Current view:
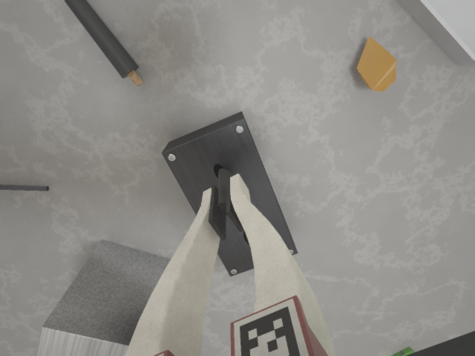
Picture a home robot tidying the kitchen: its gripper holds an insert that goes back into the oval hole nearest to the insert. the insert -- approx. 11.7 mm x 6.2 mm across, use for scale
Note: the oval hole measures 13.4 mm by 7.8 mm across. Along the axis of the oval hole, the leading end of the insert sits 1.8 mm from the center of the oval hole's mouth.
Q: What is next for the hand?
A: Swing the insert's rear end 3° further from the camera, pivoting on its tip. Twist it 30° clockwise, as seen from its rear end. Shift the insert 4 mm to the left and 1 mm nearer to the camera. Then slide it straight in.
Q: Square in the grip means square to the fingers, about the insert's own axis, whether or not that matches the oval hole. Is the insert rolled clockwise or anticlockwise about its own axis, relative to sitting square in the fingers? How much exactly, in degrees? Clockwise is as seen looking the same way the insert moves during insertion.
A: 23° anticlockwise
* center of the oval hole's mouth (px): (219,172)
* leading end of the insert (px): (225,174)
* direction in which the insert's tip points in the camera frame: [-0.05, -0.36, 0.93]
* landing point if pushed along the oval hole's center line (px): (225,173)
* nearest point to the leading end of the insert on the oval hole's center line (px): (219,173)
